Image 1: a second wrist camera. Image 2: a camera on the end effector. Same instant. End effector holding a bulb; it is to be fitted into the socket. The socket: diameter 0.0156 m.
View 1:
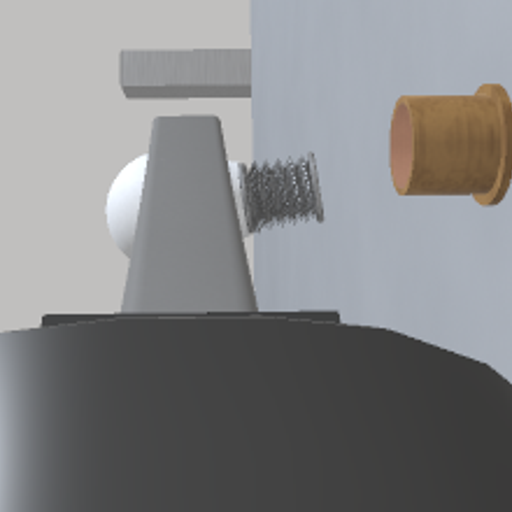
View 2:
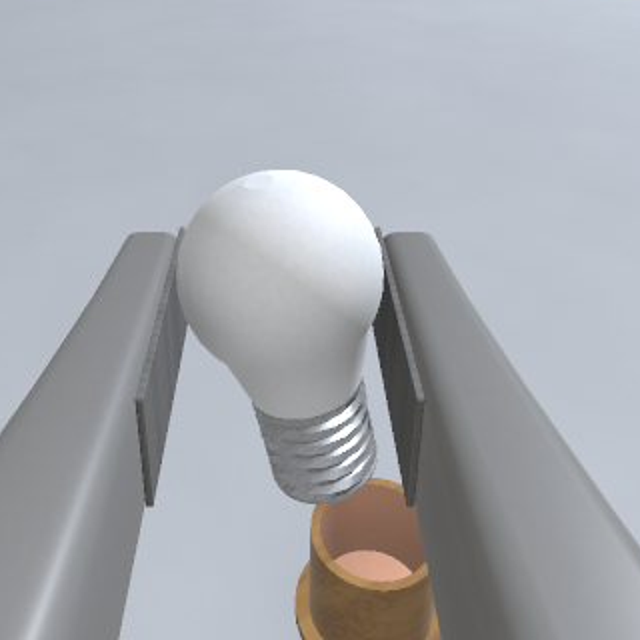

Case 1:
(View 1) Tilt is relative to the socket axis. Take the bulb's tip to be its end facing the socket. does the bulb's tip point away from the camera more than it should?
no
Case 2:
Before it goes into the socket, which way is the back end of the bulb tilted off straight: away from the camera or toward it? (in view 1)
The back end is tilted 7° away from the camera.
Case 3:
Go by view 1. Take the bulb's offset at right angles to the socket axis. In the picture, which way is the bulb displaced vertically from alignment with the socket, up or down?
Down
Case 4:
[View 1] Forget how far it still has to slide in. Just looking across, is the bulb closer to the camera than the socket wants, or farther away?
farther away
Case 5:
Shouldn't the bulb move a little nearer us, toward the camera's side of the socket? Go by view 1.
Yes
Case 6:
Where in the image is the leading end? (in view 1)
(318, 186)
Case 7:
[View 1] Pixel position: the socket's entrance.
(401, 146)
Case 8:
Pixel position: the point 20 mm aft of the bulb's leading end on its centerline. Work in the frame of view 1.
(213, 203)
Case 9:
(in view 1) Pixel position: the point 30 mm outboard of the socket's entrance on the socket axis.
(236, 148)
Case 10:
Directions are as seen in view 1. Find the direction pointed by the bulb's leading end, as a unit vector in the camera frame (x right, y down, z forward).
[0.98, -0.16, -0.14]
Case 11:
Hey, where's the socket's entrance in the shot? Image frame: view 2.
(375, 529)
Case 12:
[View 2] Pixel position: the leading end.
(325, 462)
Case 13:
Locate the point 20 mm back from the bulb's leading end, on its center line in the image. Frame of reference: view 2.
(295, 336)
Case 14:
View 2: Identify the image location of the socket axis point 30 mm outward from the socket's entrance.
(388, 354)
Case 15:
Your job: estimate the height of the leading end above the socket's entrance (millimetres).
14.6
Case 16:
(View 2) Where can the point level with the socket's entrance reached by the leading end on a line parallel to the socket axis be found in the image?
(322, 543)
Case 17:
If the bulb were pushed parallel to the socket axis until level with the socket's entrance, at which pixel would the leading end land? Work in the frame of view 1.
(397, 185)
